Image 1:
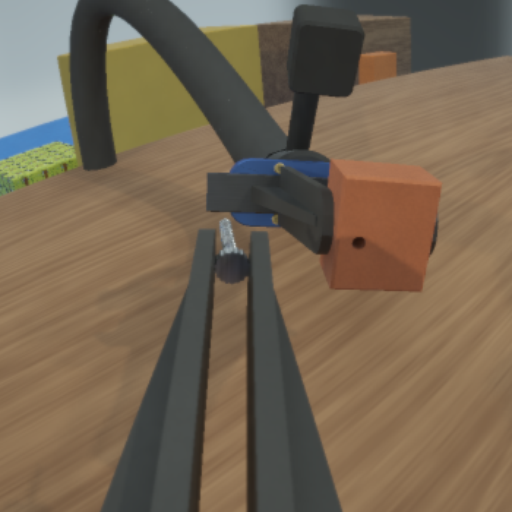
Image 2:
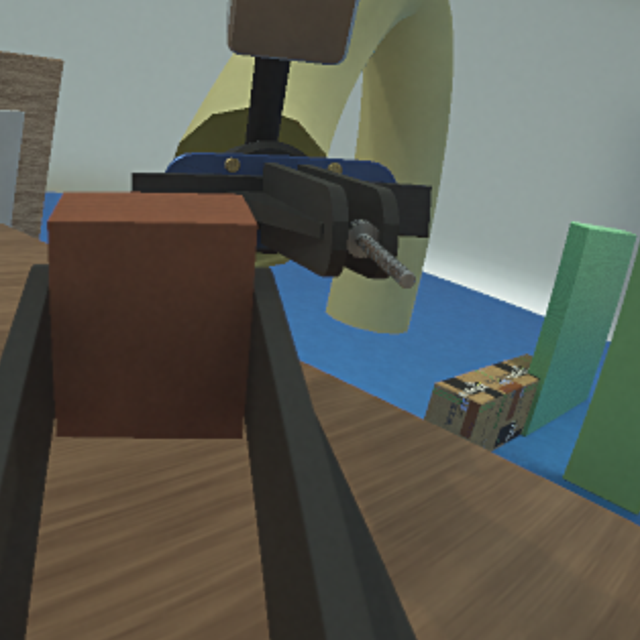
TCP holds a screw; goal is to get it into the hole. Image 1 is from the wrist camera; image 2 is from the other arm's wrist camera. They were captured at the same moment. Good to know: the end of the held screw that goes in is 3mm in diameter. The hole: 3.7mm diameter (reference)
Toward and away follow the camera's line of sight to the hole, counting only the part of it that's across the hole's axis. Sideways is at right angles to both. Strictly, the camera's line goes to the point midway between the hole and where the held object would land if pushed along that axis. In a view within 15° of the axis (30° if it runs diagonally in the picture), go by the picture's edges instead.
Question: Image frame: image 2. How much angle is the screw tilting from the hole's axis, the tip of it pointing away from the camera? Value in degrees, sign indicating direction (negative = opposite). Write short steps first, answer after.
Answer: Tip at [408, 280]
20 mm back along its center line: [369, 245]
If it were straight, that would be at [374, 246]
The difference has a component of 3.3 px towards the camera
At about 4.95 px/mm, that's 3.3 / 4.95 = 0.7 mm
Its tail end leans asin(0.7 / 20) = 2° that way, so its tip points away from the camera
Final answer: 2

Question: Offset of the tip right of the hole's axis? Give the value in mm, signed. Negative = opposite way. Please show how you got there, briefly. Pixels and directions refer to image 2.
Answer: Tip at [408, 280], hole at [197, 302]
Gap along the axis ≈ 1.2 mm
Pushed straight in, it lands at [410, 283]
Its miss has a component of 196.3 px right
Scale that way ≈ 6.29 px/mm
Offset = 196.3 / 6.29 = 31.2 mm
Final answer: 31.2

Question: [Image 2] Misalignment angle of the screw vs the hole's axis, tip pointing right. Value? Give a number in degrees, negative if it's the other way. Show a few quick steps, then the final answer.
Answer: Tip at [408, 280]
20 mm back along its center line: [369, 245]
If it were straight, that would be at [374, 246]
The difference has a component of 5.1 px left
At about 5.23 px/mm, that's 5.1 / 5.23 = 1.0 mm
Its tail end leans asin(1.0 / 20) = 3° that way, so its tip points right
Final answer: 3
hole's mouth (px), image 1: [358, 243]
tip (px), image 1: [225, 224]
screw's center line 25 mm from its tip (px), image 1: [231, 265]
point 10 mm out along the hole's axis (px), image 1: [368, 258]
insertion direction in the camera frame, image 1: [-0.04, -0.45, 0.89]
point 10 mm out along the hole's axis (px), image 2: [194, 281]
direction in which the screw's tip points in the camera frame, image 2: [0.07, 0.42, -0.91]
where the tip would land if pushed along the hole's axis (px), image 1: [225, 222]
